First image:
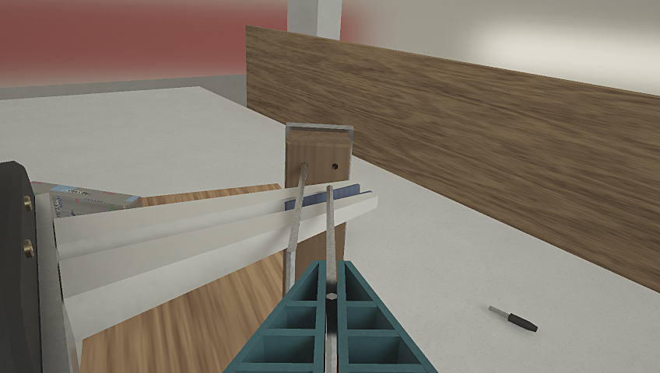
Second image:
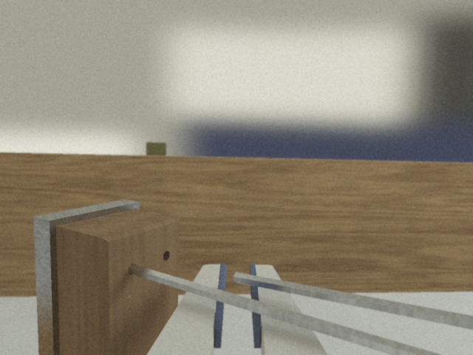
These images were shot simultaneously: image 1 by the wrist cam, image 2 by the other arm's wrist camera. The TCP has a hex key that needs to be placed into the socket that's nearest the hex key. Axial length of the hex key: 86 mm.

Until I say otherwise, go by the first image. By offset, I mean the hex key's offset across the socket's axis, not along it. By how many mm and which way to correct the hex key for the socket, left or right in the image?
2.4 mm right
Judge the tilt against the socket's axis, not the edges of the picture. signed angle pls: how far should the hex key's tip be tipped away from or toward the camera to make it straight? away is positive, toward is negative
-4°
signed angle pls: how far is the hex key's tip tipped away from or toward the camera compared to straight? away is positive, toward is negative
+4°
